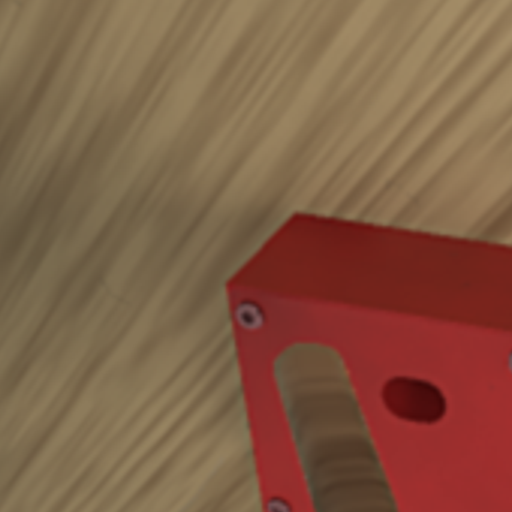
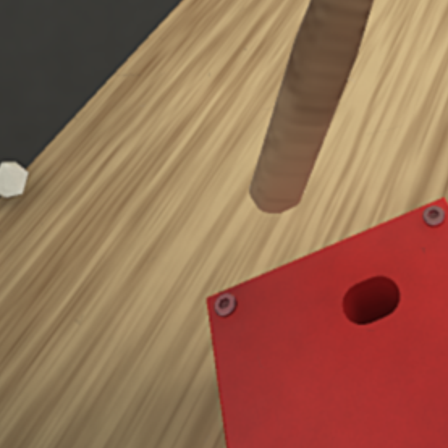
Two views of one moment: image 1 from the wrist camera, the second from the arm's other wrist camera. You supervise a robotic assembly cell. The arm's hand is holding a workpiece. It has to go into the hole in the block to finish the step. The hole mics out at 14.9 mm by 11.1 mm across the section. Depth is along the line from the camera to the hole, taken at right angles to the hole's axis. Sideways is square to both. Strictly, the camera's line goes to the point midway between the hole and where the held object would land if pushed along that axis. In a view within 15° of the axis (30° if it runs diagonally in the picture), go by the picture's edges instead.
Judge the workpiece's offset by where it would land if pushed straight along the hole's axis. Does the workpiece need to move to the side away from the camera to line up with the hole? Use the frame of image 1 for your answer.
Yes
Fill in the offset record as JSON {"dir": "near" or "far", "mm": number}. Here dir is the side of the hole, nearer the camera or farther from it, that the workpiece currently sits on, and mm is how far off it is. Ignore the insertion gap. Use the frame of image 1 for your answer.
{"dir": "near", "mm": 11}
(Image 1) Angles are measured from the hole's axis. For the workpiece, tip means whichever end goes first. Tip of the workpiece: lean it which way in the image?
Right
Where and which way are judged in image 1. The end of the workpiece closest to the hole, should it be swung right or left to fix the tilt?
It should be swung right.
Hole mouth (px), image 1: (413, 400)
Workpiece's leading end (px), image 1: (304, 356)
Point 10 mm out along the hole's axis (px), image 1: (399, 425)
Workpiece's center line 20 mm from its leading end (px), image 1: (325, 417)
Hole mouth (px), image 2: (371, 299)
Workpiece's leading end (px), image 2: (271, 204)
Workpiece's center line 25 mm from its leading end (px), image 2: (298, 128)
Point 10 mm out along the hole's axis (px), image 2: (362, 280)
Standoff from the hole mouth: 23 mm
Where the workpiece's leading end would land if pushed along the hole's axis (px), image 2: (298, 252)
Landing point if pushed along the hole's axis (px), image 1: (347, 300)
